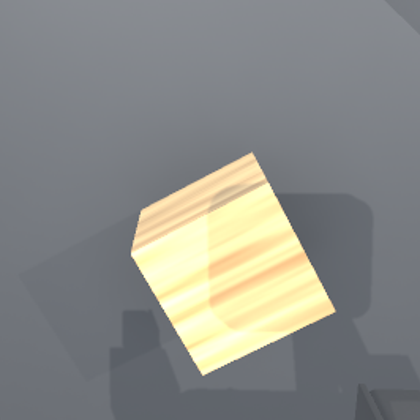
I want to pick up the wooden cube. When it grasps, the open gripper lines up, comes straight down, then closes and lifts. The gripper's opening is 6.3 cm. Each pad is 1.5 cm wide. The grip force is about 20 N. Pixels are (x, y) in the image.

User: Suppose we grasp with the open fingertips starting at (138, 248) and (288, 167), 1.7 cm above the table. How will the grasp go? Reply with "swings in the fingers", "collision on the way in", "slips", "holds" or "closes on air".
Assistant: holds
